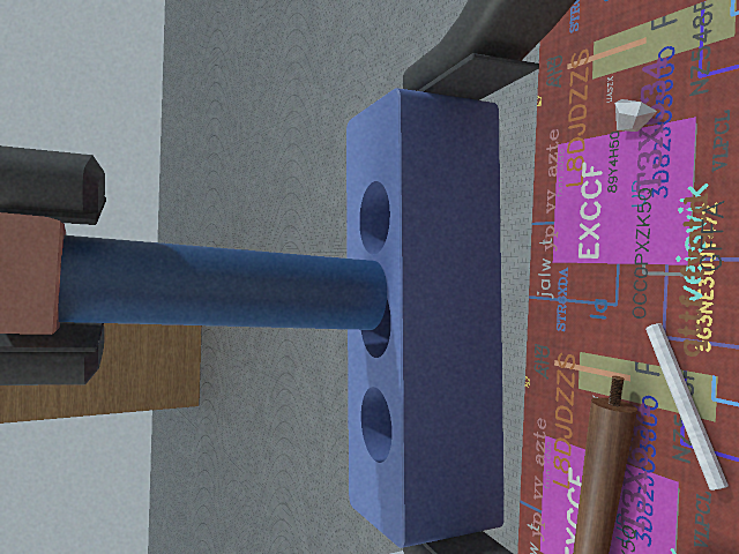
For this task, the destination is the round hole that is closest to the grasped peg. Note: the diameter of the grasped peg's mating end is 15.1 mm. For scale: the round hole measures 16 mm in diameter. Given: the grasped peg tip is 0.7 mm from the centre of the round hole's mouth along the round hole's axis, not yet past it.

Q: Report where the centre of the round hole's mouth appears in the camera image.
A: (374, 320)
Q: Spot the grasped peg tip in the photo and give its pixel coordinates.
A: (371, 295)
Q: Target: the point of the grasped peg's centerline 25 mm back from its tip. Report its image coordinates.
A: (257, 289)
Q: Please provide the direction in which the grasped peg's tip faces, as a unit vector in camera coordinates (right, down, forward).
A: [0.90, 0.06, 0.43]
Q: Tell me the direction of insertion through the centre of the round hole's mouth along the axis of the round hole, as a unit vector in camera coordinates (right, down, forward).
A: [0.91, 0.00, 0.41]
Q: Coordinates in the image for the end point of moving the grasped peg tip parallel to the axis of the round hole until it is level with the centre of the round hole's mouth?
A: (373, 295)
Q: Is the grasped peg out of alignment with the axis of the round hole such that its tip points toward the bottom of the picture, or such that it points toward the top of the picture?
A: down
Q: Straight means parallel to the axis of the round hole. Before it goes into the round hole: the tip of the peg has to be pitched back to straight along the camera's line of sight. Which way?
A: Toward the lens
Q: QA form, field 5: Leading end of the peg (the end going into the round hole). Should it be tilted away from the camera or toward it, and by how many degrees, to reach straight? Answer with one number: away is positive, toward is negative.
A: -2°
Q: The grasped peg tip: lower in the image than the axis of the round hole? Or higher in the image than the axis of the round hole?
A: higher
